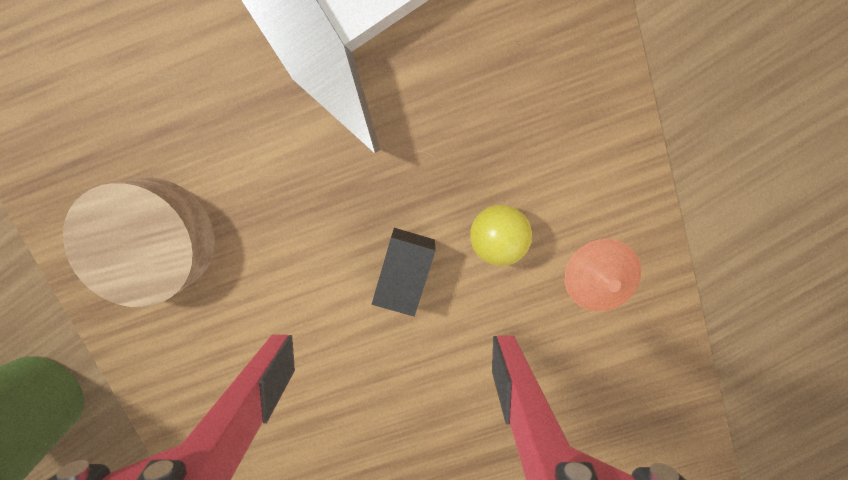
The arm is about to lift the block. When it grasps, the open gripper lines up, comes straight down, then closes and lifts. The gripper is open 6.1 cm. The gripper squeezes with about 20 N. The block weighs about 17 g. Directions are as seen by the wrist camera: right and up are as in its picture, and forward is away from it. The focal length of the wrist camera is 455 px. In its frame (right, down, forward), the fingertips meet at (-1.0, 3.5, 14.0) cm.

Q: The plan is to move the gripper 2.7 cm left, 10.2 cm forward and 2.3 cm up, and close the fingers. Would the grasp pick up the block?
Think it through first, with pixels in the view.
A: Open fingertips: (297, 261) and (412, 261)
Their height above the table: 0.7 cm
Way in: a finger hits the block at (411, 259).
Answer: No.

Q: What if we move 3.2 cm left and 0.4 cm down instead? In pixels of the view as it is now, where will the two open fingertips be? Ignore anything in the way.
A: (189, 365) and (387, 366)

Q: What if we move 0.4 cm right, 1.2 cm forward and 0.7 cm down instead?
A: (317, 363) and (499, 364)

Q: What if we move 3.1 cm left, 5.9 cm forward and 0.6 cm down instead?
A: (262, 334) and (402, 334)

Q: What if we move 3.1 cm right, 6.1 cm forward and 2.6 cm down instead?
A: (404, 377) and (542, 377)
